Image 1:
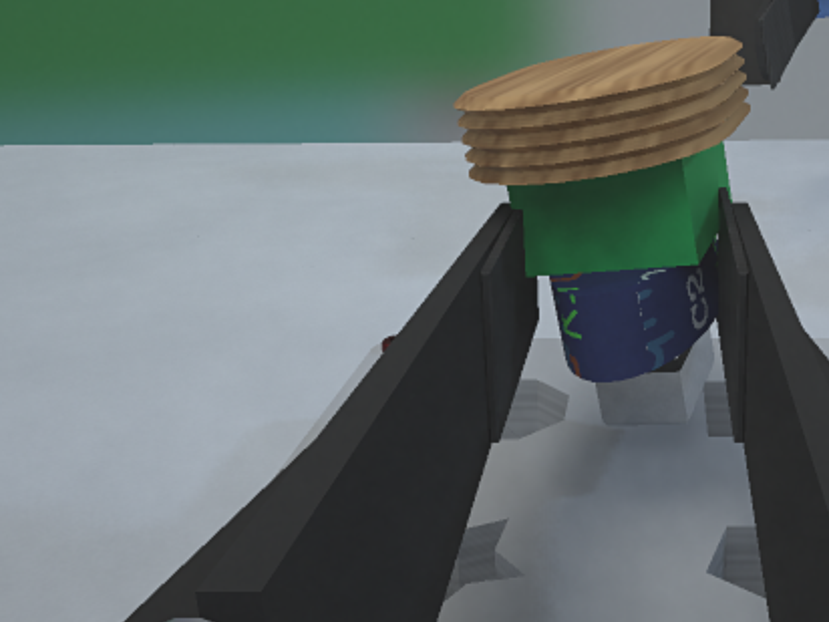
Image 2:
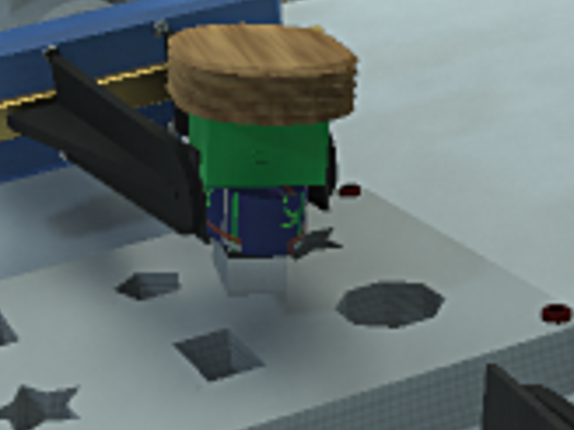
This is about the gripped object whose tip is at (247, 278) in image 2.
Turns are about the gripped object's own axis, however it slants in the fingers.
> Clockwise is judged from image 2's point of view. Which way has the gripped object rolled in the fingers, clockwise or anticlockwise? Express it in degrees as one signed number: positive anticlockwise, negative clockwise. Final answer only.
-14
